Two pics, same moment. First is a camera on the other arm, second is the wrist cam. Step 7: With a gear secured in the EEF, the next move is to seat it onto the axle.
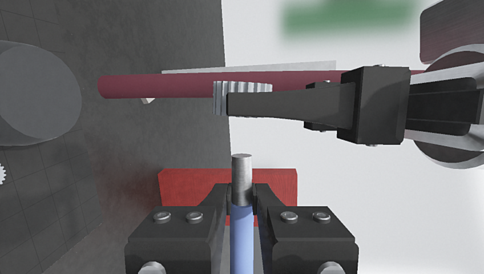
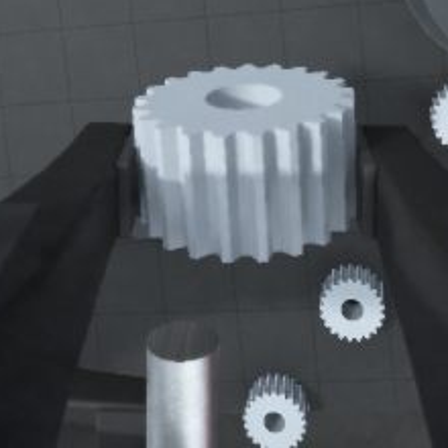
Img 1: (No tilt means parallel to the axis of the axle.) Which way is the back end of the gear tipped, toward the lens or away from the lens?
Toward the lens
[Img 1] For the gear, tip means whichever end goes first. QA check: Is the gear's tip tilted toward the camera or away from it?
The tip is tilted 3° away from the camera.
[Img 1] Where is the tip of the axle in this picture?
[241, 155]
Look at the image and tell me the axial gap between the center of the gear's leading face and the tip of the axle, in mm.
19.0
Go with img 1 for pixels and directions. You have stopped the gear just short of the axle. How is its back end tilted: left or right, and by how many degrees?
Right, 3°
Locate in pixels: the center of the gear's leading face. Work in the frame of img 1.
[241, 114]
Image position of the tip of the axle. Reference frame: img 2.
[182, 340]
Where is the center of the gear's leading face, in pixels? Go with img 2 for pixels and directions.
[249, 206]
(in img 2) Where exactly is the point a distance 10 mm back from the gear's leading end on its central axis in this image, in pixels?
[245, 134]
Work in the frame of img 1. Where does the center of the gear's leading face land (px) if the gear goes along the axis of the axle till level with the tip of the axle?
[241, 151]
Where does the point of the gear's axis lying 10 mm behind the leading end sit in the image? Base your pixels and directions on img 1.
[242, 94]
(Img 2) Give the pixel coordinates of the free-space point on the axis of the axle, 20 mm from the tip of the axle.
[182, 199]
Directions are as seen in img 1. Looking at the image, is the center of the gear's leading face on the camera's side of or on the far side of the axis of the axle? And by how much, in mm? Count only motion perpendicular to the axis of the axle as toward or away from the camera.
8.9 mm to the far side
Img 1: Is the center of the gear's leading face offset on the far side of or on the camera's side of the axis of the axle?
far side
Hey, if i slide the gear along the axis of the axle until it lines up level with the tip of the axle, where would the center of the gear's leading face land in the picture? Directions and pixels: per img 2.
[248, 340]
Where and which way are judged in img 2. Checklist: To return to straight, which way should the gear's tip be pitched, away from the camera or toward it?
The tip should be pitched 3° toward the camera.
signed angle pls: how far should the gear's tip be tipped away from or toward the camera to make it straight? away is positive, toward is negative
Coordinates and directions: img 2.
-3°
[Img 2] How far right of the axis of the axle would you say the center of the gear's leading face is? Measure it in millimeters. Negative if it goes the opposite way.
8.9
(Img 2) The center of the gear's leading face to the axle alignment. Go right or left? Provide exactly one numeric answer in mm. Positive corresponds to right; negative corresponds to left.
-8.9
